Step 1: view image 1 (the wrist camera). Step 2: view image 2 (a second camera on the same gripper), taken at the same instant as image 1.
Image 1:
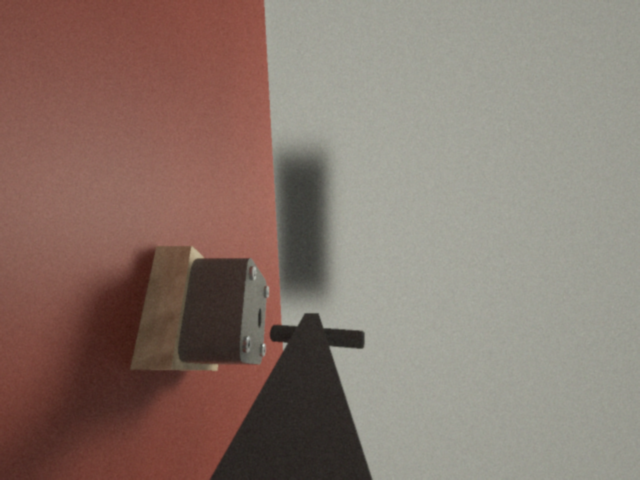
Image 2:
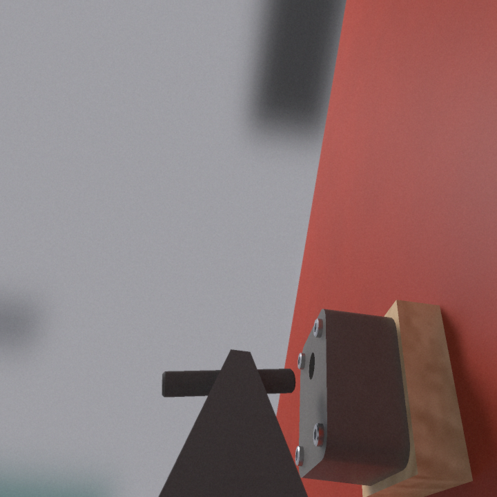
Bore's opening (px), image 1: (259, 318)
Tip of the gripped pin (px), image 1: (272, 332)
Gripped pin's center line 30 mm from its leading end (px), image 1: (352, 339)
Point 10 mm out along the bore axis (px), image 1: (284, 317)
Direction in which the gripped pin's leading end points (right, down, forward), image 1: [-0.98, -0.01, 0.22]
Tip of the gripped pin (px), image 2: (292, 380)
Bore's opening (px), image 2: (311, 366)
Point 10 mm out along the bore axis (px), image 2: (277, 361)
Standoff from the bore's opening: 6.5 mm
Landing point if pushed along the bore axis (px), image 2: (316, 383)
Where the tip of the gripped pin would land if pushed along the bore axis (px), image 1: (254, 332)

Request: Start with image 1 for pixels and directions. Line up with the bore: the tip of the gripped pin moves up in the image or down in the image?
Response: Up

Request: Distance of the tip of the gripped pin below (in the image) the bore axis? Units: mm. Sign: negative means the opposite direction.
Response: 5.5

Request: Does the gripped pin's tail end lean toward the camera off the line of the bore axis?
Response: Yes

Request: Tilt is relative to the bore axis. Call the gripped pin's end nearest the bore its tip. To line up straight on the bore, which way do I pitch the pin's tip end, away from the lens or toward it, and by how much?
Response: Toward the lens, 11°

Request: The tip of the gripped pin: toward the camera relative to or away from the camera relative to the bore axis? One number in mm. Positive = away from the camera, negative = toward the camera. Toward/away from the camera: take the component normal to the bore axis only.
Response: -8.3

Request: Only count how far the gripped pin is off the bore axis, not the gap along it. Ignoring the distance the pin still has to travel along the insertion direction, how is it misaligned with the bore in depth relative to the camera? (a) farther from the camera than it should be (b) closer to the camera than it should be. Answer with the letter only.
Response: b

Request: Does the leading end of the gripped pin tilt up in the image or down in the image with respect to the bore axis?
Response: Up

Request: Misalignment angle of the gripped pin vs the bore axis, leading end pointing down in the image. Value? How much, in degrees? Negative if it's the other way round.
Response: -4
